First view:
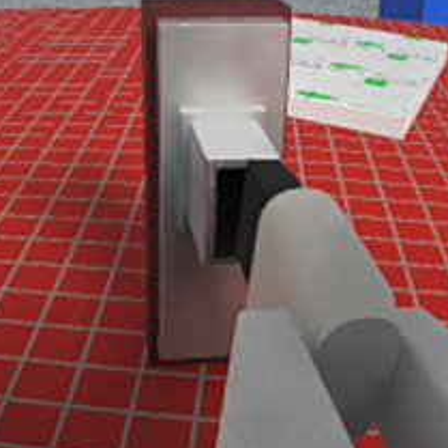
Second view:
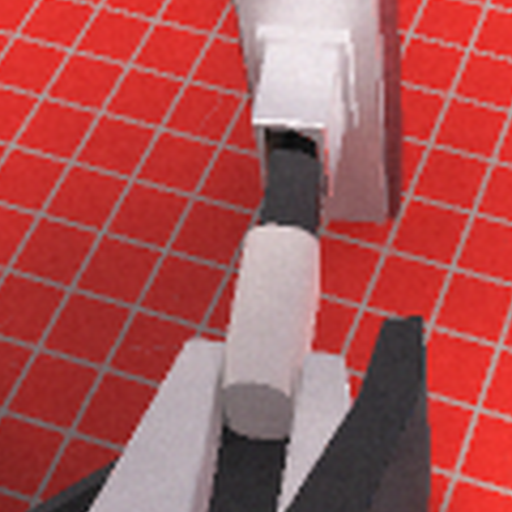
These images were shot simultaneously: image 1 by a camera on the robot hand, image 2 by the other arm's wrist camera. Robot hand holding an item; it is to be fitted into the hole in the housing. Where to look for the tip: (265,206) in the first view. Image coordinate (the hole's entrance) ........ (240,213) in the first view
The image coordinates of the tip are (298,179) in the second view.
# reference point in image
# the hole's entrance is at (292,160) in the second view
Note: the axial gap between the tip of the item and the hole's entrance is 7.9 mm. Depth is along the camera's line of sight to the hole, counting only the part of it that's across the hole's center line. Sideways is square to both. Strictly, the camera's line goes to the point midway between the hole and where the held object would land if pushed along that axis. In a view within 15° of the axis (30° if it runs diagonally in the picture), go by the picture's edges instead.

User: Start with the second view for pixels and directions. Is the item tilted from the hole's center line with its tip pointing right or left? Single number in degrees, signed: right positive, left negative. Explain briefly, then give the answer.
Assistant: Tip at (298,179)
30 mm back along its center line: (273,324)
If it were straight, that would be at (272,323)
The difference has a component of 1.2 px right
At about 5.94 px/mm, that's 1.2 / 5.94 = 0.2 mm
Its rear end leans asin(0.2 / 30) = 0° that way
=> 0
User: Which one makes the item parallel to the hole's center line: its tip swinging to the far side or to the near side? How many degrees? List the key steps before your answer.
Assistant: If it were straight, the item would be seen about 55° from end-on
It's seen about 56° from end-on
Its rear end leans 56 - 55 = 1° to the far side, so its tip points to the near side
=> 1° to the far side
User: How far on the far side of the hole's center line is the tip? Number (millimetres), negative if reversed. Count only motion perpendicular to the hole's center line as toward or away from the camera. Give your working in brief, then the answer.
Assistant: The second view: tip at (298,179), hole at (292,160)
The first view: tip at (265,206), hole at (240,213)
Let g be the gap along the axis, d the offset away from the second view's camera, and s the offset to the right in the second view
s ≈ 1.7 mm
In the second view it looks 3.2 mm out along the axis: 0.82 g + 0.58 d = 3.2
In the first view it looks 4.6 mm across the axis (right is positive): -0.56 d + 0.83 s = 4.6
Solving: g = 7.9 mm, d = -5.7 mm
=> -5.7
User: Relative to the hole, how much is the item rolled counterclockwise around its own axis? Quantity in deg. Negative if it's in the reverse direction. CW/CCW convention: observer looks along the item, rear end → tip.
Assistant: -3
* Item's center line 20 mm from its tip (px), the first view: (295,270)
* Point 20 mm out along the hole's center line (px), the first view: (264,271)
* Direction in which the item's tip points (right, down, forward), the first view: [0.00, -0.54, 0.84]
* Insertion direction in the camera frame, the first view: [0.00, -0.53, 0.85]
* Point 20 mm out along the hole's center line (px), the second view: (276,250)
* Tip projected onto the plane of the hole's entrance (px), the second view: (305,144)
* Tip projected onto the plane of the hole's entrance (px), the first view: (255,187)
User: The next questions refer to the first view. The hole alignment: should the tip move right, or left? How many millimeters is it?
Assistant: 4.7 mm left
